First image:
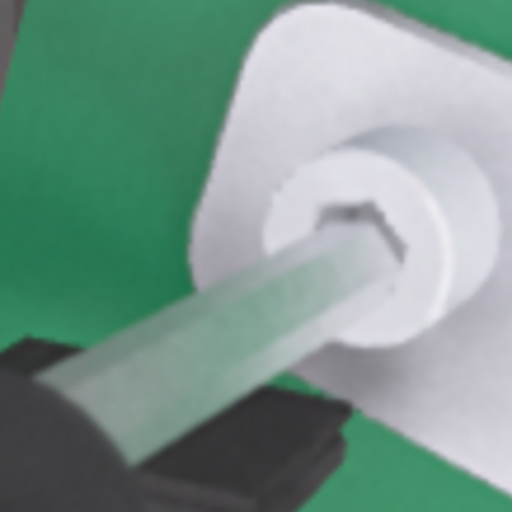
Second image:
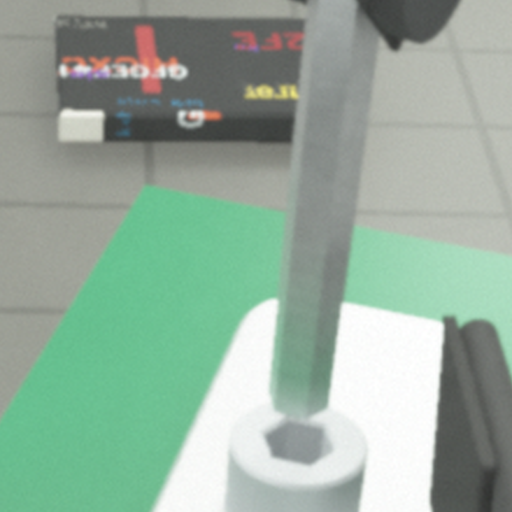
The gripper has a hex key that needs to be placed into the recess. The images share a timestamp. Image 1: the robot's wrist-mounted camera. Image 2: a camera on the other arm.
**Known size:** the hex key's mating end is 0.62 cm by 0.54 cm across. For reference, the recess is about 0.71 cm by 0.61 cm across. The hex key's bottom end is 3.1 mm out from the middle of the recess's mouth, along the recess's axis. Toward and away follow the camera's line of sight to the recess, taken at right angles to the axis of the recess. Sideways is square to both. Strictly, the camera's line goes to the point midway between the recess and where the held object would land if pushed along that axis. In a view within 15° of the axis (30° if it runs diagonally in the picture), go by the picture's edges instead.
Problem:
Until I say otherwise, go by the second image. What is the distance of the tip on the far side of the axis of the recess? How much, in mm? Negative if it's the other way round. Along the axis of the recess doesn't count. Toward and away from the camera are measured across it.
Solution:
1.8
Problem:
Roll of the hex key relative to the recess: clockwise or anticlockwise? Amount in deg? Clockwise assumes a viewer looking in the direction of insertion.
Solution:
4° clockwise
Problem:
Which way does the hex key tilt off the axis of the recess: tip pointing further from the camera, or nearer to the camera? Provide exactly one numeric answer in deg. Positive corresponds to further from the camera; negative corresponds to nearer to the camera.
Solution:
1
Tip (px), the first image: (358, 263)
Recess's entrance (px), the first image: (352, 251)
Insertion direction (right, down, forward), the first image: [0.57, -0.23, 0.79]
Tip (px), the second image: (297, 402)
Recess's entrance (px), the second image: (299, 440)
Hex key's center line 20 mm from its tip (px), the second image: (319, 222)
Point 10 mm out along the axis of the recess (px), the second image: (309, 355)
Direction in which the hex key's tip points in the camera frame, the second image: [-0.06, 0.76, 0.65]
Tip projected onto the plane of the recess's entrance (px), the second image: (295, 428)
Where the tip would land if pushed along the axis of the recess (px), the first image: (378, 251)
